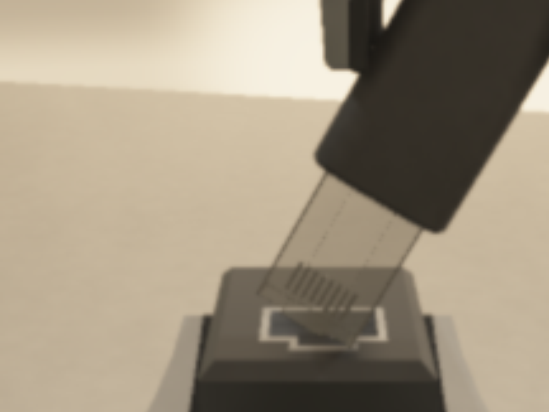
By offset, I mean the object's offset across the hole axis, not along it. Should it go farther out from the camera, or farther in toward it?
Farther out from the camera, 4.9 mm.
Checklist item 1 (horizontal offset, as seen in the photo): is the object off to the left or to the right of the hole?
Left
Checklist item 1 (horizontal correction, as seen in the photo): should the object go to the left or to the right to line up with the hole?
Right
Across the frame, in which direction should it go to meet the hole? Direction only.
right
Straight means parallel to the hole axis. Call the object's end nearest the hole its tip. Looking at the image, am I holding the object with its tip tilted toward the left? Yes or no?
Yes
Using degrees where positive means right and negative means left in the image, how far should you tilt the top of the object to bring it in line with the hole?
-30°
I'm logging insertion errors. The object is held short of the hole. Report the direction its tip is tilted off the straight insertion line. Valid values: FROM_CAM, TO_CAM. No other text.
TO_CAM
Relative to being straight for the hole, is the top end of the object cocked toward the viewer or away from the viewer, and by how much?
Away from the viewer, 7°
